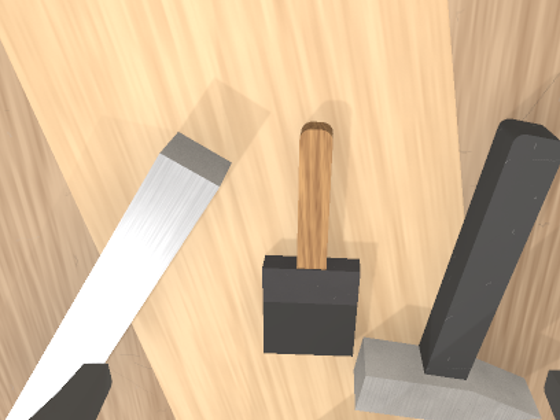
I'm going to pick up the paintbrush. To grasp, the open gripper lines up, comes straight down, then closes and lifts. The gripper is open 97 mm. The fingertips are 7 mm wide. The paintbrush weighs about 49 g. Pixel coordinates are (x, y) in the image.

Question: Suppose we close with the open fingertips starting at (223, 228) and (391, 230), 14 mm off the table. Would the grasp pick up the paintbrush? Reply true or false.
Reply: false
